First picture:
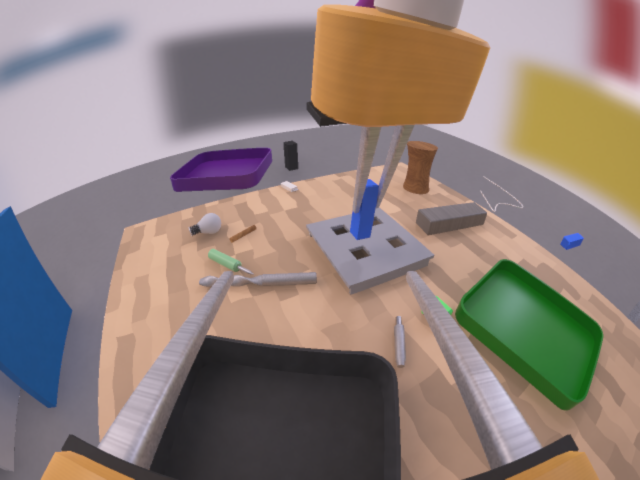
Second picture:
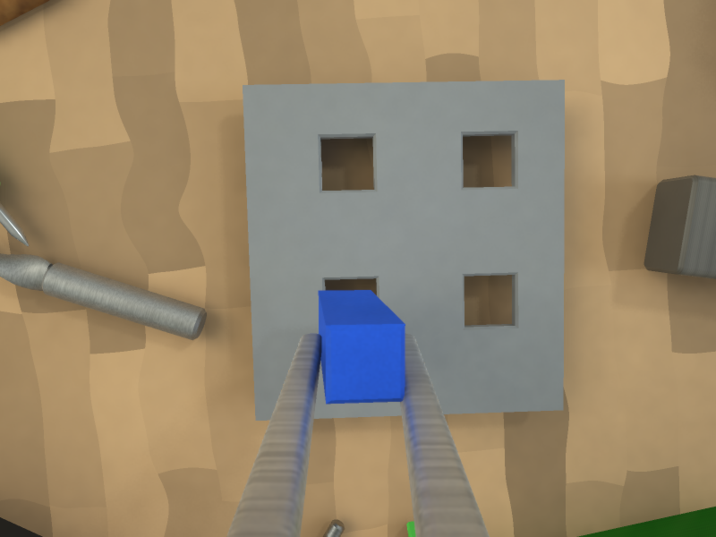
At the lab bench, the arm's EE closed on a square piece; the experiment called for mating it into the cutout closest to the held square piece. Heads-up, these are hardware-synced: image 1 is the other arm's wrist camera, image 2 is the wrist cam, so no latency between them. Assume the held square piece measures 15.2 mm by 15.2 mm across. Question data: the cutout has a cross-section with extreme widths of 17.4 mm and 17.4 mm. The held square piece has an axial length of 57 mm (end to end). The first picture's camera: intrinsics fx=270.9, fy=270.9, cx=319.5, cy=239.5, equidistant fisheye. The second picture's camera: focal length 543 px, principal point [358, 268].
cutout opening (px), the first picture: [360, 252]
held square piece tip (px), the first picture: [359, 235]
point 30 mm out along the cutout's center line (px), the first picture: [362, 228]
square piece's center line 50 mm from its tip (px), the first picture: [366, 189]
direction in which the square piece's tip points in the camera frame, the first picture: [-0.05, 0.82, 0.57]
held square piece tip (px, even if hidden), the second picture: [344, 315]
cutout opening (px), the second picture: [351, 305]
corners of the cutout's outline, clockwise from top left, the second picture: [324, 280], [376, 278], [377, 330], [325, 331]
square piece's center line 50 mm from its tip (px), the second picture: [362, 356]
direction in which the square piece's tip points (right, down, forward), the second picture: [-0.10, -0.08, 0.99]
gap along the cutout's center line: 22.0 mm
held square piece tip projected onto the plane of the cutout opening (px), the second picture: [343, 305]
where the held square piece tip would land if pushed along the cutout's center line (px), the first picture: [358, 252]

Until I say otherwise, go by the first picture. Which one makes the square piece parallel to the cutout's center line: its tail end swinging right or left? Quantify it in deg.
left, 3.4°

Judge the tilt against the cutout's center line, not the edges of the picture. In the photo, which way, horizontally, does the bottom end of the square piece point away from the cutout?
Left

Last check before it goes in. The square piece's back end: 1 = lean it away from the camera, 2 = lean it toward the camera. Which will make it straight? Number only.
2

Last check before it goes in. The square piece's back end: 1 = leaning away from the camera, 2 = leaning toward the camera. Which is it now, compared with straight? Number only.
1

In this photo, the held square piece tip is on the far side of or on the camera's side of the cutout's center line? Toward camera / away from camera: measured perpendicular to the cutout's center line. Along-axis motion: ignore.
camera's side

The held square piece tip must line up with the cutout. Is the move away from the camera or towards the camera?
away

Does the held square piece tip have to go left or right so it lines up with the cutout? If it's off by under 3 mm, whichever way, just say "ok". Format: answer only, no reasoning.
ok
